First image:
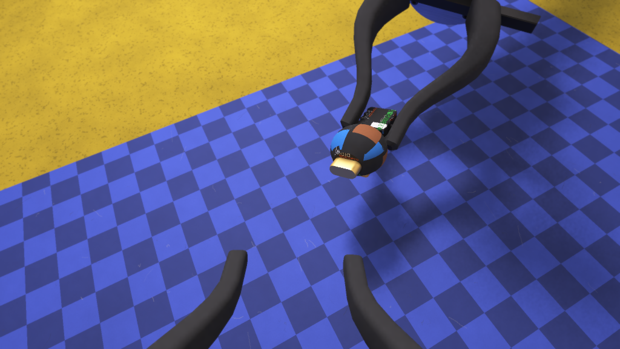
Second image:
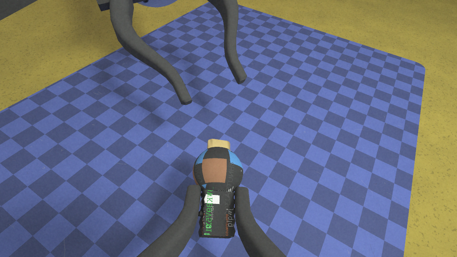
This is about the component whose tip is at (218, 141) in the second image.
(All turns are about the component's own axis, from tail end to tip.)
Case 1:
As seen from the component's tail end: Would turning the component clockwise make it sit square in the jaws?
No

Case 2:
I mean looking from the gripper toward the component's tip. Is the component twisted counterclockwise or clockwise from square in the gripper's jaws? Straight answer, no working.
Clockwise

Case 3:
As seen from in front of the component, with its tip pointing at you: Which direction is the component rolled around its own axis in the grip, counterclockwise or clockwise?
Counterclockwise

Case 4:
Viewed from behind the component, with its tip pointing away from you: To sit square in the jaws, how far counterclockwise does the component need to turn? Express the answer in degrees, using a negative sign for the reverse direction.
14
